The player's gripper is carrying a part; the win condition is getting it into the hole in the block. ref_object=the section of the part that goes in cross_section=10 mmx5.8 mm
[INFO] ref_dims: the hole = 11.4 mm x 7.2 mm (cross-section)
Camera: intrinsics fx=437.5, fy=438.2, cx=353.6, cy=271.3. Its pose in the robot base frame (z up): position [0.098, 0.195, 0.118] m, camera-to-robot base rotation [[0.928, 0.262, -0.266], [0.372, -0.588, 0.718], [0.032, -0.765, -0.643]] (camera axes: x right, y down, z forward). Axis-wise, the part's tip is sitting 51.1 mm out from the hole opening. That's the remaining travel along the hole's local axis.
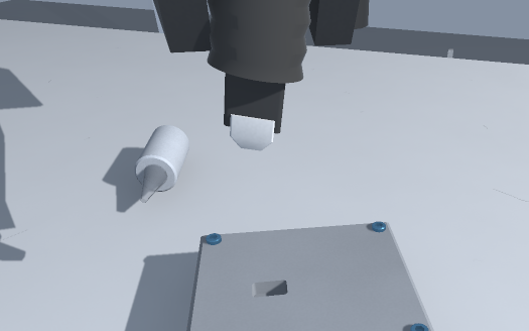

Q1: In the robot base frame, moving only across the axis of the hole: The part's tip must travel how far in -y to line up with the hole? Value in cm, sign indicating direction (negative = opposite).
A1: -0.39
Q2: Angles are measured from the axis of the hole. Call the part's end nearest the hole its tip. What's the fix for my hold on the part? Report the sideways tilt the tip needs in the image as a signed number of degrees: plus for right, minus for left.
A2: 10°
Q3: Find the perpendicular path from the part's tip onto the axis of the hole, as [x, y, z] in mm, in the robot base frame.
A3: [-2.4, 3.9, 0.0]
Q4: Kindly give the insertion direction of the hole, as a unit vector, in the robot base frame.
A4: [0.00, 0.00, -1.00]
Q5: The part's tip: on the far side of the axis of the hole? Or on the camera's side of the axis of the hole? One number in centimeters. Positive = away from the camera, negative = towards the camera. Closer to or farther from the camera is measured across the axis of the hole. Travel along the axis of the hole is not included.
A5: -0.45
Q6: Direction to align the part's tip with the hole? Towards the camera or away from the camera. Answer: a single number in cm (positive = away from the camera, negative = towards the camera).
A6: 0.45
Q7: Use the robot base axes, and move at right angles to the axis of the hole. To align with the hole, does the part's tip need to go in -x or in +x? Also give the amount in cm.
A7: 0.24 cm -x
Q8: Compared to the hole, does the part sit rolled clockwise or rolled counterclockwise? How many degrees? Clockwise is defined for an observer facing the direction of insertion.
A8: 2 degrees clockwise
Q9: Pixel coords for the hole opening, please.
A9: x=269, y=288
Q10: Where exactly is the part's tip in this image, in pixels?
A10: x=251, y=147
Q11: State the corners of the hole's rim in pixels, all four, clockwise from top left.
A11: x=251, y=282, x=286, y=279, x=287, y=294, x=251, y=297
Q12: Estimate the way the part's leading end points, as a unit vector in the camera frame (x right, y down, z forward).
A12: [-0.21, 0.77, 0.61]
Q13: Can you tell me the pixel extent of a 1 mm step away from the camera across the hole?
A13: 2.0
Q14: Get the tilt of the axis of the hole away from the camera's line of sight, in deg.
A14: 48
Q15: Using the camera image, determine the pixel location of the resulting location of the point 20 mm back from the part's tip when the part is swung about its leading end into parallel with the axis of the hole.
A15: x=240, y=59
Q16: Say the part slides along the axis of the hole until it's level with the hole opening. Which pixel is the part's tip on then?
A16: x=270, y=297
